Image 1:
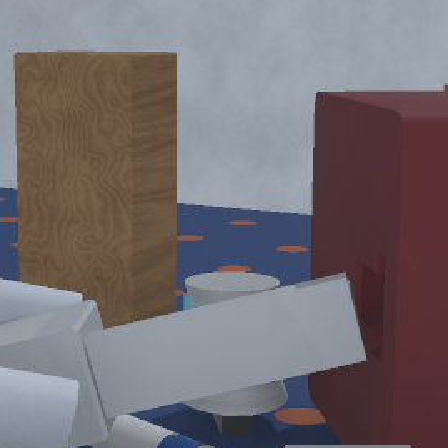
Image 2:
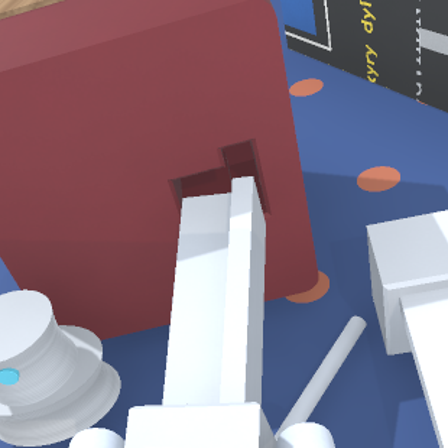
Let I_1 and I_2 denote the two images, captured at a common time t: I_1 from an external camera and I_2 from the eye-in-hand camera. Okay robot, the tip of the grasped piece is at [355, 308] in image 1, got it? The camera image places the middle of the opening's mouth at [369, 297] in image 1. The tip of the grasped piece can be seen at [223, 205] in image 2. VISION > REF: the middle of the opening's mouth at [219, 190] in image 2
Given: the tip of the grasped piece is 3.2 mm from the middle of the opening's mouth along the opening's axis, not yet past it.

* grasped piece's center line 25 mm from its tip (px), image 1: [245, 333]
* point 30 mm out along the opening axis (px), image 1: [234, 300]
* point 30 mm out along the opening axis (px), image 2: [231, 265]
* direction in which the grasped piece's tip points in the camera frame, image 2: [0.05, -0.89, 0.45]
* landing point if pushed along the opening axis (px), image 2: [221, 198]
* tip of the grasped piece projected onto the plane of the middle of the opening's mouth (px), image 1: [369, 307]

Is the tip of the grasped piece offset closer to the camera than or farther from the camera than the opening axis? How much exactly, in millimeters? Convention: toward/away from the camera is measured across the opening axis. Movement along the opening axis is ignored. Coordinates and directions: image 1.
0.3 mm farther

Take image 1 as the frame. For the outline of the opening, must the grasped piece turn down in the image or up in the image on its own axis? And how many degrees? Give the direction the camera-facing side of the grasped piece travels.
0°

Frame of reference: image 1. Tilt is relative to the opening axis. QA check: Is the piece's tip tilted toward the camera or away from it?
The tip is tilted 15° toward the camera.

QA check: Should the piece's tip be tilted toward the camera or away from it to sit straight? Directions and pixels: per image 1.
The tip should be tilted 15° away from the camera.

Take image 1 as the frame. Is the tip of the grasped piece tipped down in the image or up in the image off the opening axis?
up
